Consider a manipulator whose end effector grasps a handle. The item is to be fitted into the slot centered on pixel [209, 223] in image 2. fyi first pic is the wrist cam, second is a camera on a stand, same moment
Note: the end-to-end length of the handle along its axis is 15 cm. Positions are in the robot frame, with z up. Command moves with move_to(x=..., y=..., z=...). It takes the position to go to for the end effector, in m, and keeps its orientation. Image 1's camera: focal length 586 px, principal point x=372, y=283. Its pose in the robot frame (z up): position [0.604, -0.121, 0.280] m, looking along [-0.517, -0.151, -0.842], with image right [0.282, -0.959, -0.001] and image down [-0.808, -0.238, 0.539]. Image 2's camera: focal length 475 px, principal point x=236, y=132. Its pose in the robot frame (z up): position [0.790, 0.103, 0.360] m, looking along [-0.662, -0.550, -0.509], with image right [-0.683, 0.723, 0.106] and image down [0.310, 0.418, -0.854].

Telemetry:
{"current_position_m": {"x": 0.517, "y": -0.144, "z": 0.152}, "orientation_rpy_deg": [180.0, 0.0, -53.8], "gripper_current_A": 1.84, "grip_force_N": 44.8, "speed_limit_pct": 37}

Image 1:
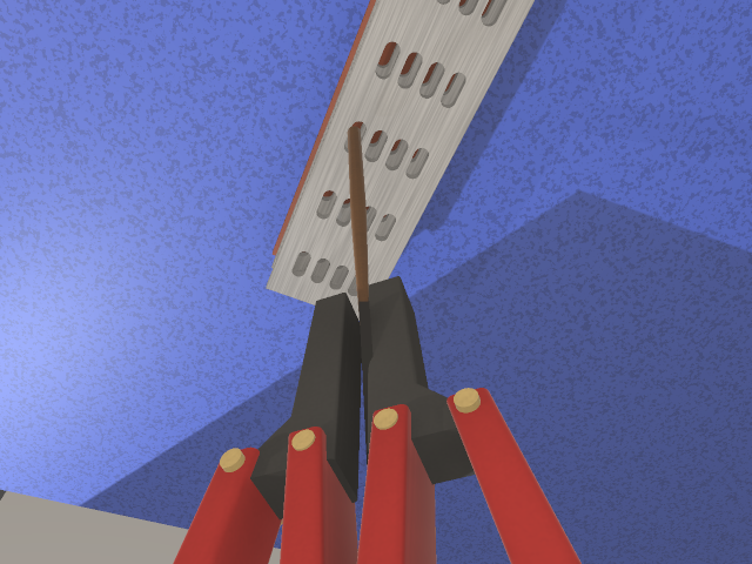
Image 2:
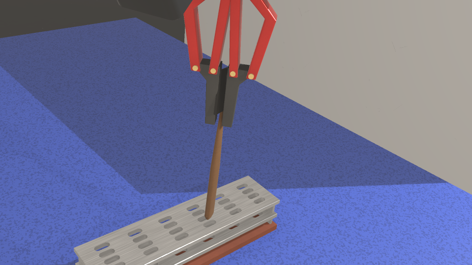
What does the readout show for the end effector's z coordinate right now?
0.152

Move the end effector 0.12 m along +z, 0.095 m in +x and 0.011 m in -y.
move_to(x=0.612, y=-0.155, z=0.272)

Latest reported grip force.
44.8 N
